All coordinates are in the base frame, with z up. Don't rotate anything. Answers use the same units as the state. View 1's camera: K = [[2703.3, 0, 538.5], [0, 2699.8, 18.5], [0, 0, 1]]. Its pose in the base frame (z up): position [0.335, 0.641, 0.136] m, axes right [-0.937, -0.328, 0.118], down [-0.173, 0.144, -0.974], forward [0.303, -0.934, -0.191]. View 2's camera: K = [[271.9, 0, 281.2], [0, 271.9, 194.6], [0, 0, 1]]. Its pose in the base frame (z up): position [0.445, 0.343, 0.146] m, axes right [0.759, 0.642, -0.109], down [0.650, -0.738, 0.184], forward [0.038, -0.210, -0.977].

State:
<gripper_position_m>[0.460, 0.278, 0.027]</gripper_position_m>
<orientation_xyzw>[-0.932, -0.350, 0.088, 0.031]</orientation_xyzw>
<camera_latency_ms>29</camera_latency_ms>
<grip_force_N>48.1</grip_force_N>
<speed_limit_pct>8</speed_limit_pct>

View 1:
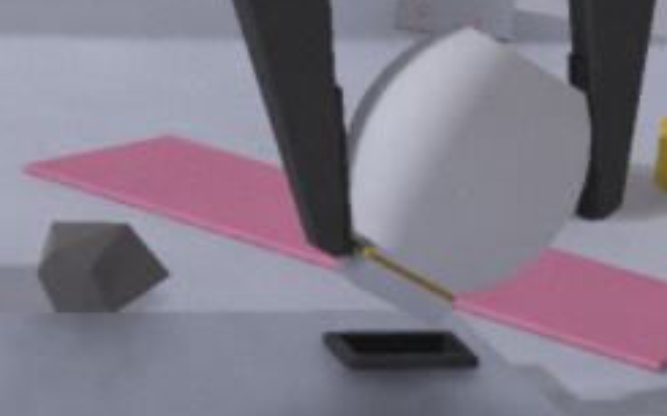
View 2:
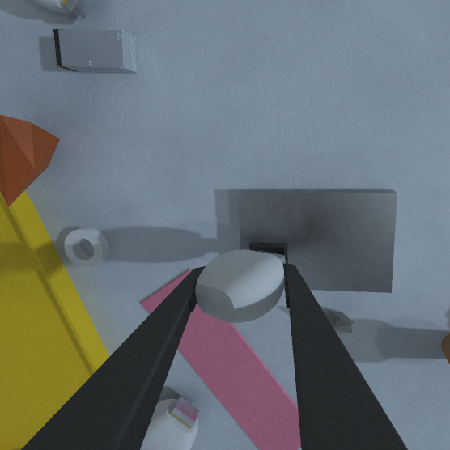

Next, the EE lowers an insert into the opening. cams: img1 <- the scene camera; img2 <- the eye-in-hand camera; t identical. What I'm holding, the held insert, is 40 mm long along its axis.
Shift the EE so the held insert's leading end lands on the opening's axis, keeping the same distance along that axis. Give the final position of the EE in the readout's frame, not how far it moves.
[0.458, 0.275, 0.027]
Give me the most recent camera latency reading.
29 ms
